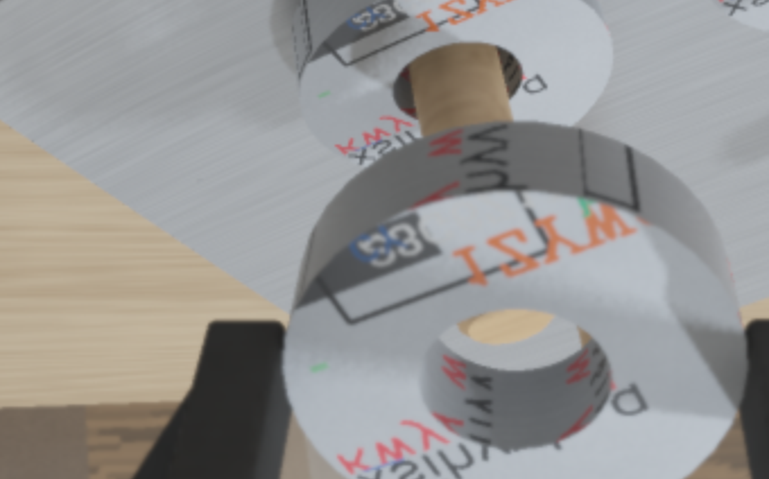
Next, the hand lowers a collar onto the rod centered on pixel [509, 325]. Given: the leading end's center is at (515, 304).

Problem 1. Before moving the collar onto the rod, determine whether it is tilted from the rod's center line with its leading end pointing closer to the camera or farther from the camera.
farther
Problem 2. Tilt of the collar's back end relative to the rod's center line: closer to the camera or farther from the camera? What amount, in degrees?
closer, 24°
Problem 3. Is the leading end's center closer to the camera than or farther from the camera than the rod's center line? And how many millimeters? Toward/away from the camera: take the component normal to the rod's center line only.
closer, 30 mm
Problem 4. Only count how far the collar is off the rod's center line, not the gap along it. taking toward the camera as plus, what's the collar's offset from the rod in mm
+30 mm
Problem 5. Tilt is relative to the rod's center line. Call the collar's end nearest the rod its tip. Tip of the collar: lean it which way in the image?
Left
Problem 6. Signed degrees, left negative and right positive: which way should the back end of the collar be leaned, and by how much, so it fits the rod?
+8°
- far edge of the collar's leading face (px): (534, 451)
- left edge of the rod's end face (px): (468, 333)
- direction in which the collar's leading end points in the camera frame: [0.01, -0.67, 0.74]
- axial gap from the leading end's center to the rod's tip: 12 mm
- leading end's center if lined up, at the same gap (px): (525, 398)
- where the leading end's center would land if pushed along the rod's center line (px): (497, 221)
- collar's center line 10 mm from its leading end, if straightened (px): (531, 378)
